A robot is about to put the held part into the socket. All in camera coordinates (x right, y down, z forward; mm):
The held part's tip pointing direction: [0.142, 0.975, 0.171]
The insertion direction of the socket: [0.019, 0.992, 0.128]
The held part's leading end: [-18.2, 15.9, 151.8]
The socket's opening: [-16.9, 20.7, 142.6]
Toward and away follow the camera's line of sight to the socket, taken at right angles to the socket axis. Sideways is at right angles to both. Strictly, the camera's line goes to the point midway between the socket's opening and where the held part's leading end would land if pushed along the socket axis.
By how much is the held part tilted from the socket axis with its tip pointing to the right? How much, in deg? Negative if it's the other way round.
7

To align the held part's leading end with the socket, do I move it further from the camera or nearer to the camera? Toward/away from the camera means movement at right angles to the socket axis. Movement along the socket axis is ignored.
Nearer

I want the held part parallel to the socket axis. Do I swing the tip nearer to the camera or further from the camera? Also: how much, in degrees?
Nearer, 2°
